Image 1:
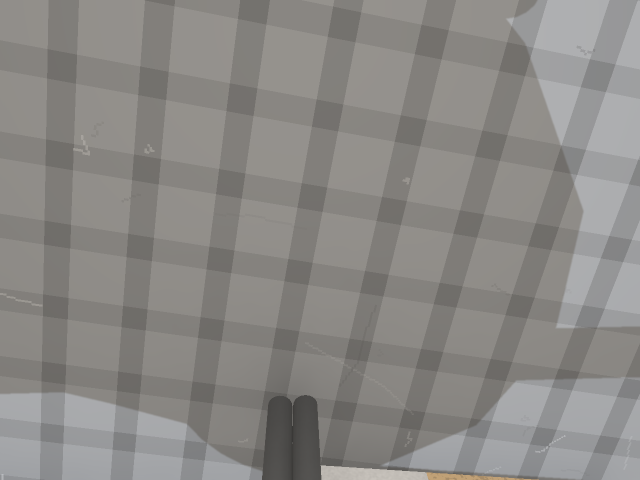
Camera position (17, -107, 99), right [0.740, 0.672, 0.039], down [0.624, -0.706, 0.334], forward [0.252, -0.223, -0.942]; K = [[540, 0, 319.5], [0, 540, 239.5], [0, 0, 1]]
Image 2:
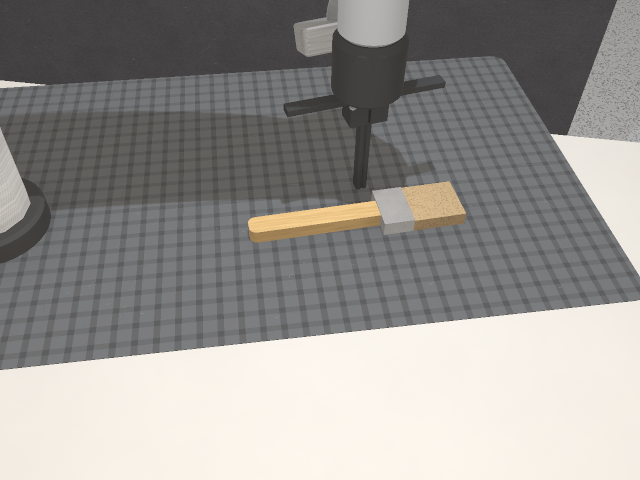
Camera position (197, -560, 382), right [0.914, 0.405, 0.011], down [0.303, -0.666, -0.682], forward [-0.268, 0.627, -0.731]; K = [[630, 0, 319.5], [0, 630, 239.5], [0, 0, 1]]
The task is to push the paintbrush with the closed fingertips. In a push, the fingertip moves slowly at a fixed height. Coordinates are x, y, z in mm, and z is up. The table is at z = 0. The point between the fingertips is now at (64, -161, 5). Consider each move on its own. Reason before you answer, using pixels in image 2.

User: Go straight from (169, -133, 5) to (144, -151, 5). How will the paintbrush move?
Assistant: Center of mass: (374, 213)
Path: (483, 199) to (449, 204)
The line of the push goes through the center of mass.
That leaves almost no lever to turn it.
Answer: It slides along with almost no turn.

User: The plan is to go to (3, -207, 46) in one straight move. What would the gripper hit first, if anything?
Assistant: Path of the gripper's tip: (359, 185) to (273, 162)
Height above the table: 5 mm to 46 mm
Nothing is in the way.
Answer: Nothing

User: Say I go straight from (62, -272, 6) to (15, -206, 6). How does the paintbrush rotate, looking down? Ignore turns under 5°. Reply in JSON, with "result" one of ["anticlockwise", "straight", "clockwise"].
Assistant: Center of mass: (374, 213)
Path: (305, 270) to (287, 200)
Looking along the push, its line passes 70 mm left of the center of mass.
Pushing on the left turns it clockwise.
Answer: {"result": "clockwise"}
